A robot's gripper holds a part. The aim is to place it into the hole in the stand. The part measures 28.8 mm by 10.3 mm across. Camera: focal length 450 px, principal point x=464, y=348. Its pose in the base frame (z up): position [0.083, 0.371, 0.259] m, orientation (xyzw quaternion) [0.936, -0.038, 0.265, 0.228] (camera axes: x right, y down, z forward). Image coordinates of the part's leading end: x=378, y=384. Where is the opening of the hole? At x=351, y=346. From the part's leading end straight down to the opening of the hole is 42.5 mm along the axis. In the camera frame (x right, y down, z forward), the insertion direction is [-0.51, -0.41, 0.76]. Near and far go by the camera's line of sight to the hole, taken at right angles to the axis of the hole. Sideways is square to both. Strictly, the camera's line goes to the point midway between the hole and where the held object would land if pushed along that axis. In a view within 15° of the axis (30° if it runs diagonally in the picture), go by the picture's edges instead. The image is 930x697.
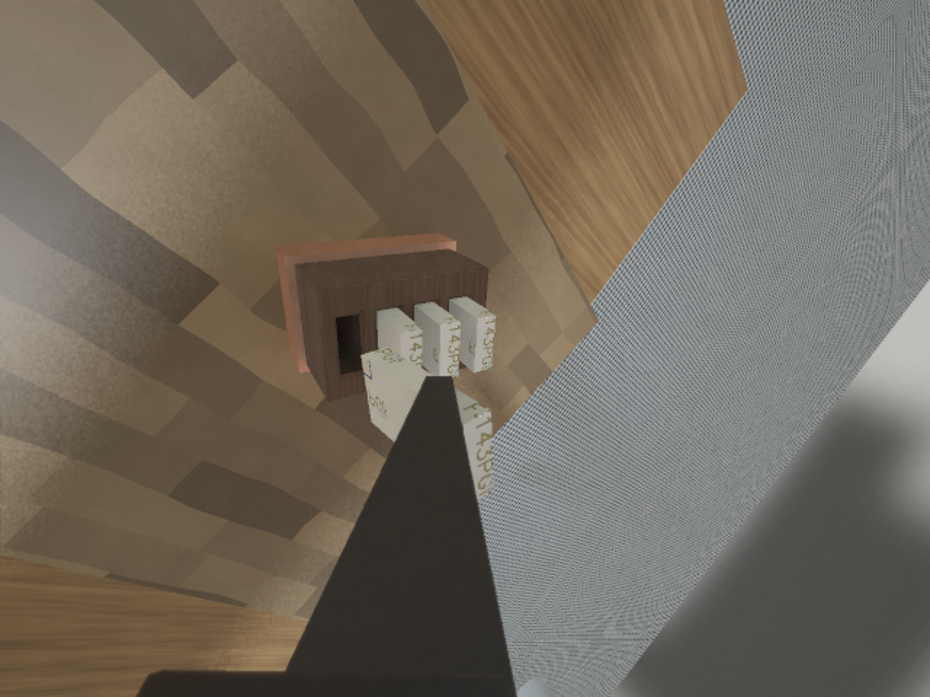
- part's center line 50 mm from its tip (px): x=457, y=443
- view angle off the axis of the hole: 31 degrees
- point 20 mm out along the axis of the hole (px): x=366, y=365
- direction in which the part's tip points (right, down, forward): [-0.62, -0.30, 0.73]
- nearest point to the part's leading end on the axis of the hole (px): x=386, y=390
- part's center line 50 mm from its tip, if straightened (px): x=439, y=463
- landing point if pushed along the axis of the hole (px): x=344, y=341
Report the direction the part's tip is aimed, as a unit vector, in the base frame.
[-0.13, -0.09, -0.99]
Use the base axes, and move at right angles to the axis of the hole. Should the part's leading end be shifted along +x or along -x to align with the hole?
+x
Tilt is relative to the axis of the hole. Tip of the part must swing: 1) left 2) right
2
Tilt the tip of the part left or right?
Right
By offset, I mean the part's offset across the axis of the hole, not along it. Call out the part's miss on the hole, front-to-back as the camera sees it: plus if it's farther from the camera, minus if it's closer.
-4.5 mm
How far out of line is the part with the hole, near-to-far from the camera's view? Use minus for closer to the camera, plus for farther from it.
-4.5 mm
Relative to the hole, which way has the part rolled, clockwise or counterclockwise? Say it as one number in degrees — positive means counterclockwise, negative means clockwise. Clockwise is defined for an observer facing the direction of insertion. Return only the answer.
3
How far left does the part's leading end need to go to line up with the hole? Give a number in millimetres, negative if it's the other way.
-1.0
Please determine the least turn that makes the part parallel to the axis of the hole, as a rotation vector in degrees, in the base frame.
[5, -7, 0]
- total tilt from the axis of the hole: 9 degrees
